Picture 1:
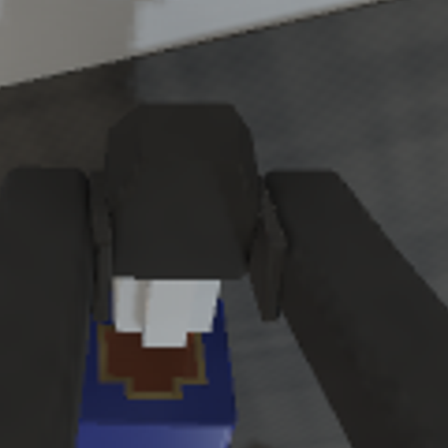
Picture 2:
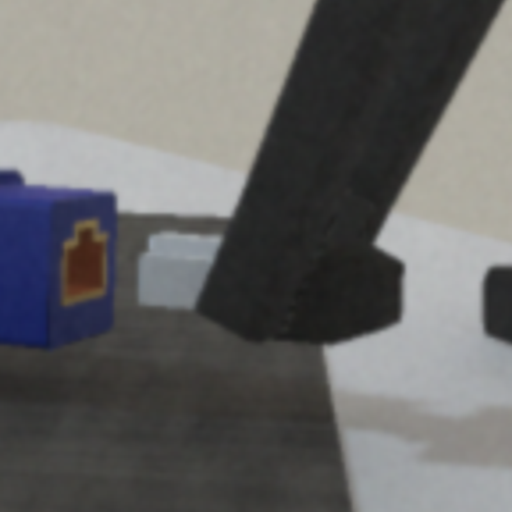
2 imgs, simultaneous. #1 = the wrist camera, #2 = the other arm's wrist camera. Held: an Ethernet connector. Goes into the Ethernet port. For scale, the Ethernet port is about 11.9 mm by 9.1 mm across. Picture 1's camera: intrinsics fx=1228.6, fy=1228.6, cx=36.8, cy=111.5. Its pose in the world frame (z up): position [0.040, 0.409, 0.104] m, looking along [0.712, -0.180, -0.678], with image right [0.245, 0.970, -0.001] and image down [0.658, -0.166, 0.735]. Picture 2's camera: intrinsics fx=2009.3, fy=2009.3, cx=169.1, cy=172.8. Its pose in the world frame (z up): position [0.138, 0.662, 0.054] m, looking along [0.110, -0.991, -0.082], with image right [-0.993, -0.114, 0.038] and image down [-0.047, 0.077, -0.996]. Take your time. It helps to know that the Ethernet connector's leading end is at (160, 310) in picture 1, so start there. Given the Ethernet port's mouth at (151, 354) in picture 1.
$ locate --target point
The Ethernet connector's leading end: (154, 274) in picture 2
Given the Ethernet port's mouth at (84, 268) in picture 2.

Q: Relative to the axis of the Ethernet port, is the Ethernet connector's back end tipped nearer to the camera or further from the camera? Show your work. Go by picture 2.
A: If it were straight, the Ethernet connector would be seen about 66° from end-on
It's seen about 69° from end-on
Its back end leans 69 - 66 = 3° further from the camera, so its tip points nearer to the camera
Answer: further

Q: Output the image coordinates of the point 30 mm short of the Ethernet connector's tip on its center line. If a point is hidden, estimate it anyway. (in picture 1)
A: (185, 152)

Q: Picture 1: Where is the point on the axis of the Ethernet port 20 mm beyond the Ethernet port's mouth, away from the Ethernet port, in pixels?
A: (171, 264)

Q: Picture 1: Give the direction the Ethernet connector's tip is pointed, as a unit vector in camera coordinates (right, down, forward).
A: [-0.01, 0.68, 0.74]

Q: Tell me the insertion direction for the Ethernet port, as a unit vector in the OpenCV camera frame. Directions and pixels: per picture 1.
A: [-0.05, 0.68, 0.73]

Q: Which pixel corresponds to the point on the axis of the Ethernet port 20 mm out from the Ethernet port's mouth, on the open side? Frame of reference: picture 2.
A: (219, 281)

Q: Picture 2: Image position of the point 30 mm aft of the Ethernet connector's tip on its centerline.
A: (367, 293)

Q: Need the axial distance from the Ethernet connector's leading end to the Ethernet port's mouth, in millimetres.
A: 10.5 mm

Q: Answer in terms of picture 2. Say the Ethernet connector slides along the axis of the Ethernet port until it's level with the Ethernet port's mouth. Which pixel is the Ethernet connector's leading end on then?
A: (85, 267)

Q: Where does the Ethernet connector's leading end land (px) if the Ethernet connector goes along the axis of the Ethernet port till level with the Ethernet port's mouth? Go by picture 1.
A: (150, 354)
